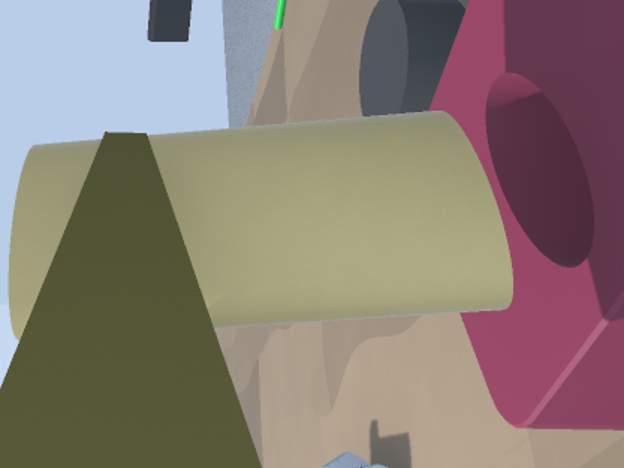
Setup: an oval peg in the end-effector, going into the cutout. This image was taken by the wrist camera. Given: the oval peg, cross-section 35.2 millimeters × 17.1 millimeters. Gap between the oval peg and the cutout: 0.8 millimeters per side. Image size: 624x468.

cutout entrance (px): (532, 162)
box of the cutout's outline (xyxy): [485, 72, 594, 266]
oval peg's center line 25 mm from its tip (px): (286, 214)
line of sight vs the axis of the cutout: 61 degrees
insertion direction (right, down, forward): [1.00, 0.03, 0.03]
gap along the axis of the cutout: 12.2 mm
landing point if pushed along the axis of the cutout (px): (552, 203)
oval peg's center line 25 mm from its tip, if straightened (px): (289, 196)

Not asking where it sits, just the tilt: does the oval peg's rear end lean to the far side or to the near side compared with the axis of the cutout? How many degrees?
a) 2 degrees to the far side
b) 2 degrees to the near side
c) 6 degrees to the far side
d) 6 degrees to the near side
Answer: c

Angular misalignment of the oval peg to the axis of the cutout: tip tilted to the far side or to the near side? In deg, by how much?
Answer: 6 degrees to the near side

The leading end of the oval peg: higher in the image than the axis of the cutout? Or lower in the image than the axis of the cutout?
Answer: lower

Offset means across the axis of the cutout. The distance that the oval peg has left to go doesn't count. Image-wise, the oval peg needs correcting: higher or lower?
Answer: Higher

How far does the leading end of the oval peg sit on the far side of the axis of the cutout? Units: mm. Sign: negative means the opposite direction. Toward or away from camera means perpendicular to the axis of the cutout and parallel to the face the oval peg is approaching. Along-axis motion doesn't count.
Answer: -5.3

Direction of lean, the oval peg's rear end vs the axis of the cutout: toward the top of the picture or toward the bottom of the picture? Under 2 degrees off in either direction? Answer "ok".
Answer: down

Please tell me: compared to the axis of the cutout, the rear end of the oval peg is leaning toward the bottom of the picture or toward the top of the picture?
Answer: down
